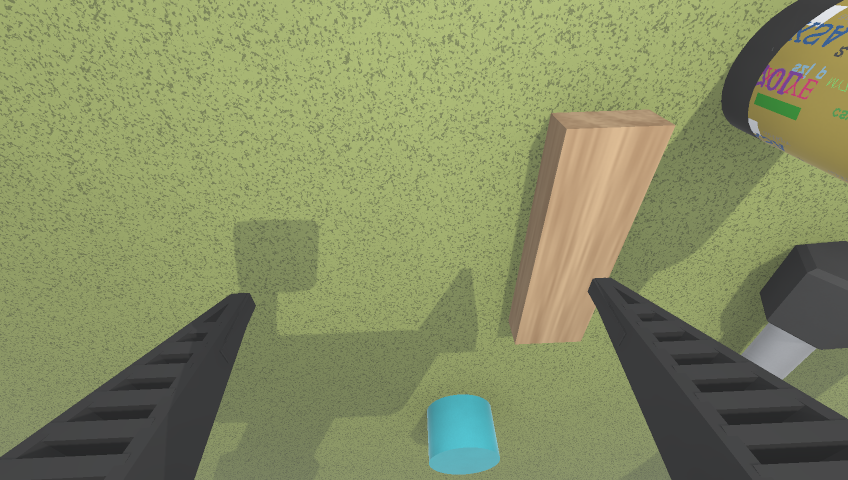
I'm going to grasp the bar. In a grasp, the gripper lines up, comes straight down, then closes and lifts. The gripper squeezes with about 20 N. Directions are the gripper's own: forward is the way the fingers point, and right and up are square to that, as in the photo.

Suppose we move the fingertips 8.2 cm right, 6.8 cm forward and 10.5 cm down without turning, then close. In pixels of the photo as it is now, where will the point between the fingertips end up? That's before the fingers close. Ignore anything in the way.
[549, 319]

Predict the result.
It's held firmly, and lifts cleanly.
